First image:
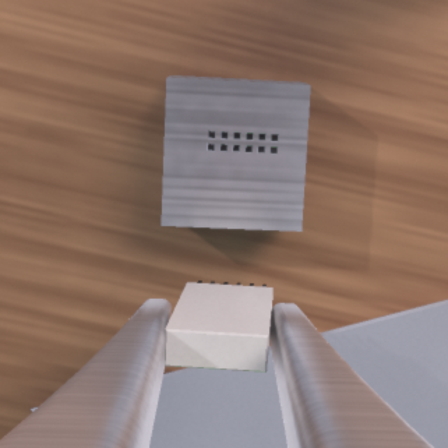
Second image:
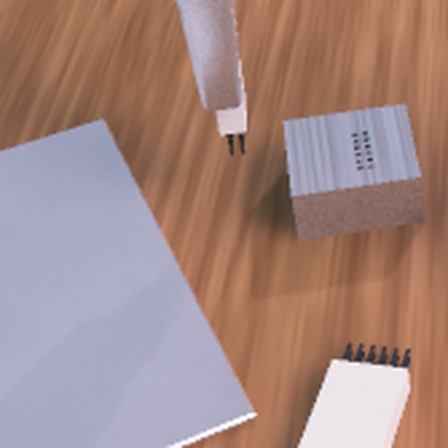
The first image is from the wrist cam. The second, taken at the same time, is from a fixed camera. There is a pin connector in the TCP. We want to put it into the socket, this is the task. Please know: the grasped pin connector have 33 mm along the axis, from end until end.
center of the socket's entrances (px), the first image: [243, 142]
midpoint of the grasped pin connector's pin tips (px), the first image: [232, 290]
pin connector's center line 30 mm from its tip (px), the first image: [217, 343]
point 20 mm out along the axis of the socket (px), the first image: [245, 155]
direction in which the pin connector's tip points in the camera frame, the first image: [0.02, -0.14, 0.99]
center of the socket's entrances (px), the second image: [362, 150]
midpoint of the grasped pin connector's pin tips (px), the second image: [237, 138]
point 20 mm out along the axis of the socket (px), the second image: [354, 82]
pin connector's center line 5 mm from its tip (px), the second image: [233, 120]
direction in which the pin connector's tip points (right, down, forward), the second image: [0.03, 0.85, 0.53]
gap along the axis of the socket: 8.1 mm
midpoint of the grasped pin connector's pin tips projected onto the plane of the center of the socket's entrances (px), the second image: [242, 165]
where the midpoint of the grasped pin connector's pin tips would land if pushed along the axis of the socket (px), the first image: [231, 278]

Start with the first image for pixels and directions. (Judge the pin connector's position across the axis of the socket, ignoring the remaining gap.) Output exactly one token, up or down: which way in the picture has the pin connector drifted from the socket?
down

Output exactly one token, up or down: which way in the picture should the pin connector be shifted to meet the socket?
up

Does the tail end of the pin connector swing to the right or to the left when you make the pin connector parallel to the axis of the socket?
right

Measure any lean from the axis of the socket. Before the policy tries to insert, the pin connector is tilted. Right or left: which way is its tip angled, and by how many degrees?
Right, 5 degrees

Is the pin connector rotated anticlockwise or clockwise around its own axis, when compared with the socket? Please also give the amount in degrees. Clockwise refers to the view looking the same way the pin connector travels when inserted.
0°

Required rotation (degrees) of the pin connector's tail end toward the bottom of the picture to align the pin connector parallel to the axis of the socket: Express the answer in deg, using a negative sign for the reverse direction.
1
